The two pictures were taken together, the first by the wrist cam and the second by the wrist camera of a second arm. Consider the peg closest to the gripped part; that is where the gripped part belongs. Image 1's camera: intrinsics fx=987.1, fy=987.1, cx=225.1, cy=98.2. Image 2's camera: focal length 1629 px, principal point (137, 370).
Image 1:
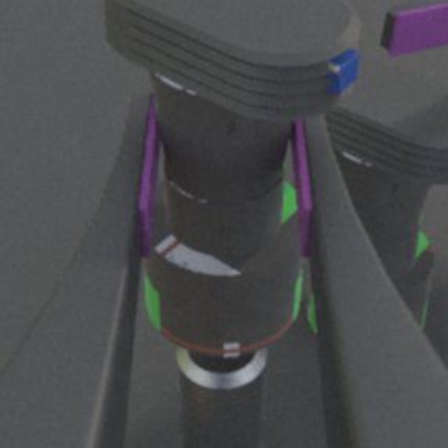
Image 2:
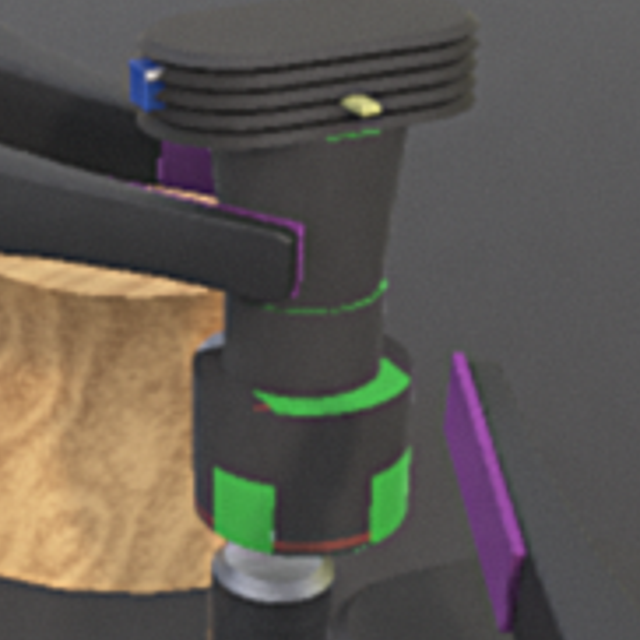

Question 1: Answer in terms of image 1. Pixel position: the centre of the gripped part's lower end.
(222, 296)

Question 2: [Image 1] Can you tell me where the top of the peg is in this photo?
(221, 346)

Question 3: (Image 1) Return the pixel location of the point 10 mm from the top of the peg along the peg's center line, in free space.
(221, 304)

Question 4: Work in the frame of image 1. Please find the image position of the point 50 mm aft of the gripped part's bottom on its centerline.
(226, 47)

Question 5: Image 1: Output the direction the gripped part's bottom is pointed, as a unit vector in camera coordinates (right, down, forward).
[-0.01, 0.81, 0.59]

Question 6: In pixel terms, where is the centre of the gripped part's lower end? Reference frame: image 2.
(298, 501)

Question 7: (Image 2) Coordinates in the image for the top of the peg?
(273, 554)

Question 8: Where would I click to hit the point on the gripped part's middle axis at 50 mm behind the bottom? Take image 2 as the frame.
(307, 101)

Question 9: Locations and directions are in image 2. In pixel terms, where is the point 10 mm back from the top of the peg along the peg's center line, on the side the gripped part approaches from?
(278, 485)

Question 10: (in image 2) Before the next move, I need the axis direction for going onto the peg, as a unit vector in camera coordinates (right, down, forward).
[-0.02, 0.89, 0.46]

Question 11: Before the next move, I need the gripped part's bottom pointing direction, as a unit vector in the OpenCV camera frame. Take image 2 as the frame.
[0.02, 0.90, 0.44]

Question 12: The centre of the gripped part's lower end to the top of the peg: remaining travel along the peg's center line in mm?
8.8 mm

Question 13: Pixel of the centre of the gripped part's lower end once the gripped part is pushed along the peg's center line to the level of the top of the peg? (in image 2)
(294, 561)

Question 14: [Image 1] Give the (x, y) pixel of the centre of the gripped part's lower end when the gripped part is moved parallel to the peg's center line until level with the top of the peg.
(222, 333)

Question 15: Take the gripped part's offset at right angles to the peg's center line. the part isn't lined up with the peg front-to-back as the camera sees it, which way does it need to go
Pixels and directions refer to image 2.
back, away from the camera

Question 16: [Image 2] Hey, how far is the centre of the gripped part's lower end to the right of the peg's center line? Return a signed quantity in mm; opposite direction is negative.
2.6

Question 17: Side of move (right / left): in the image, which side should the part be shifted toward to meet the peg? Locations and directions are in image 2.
Left

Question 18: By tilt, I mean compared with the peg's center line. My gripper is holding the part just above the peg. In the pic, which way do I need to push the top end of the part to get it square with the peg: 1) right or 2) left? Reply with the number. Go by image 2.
1

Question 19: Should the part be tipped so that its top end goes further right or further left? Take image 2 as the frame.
right
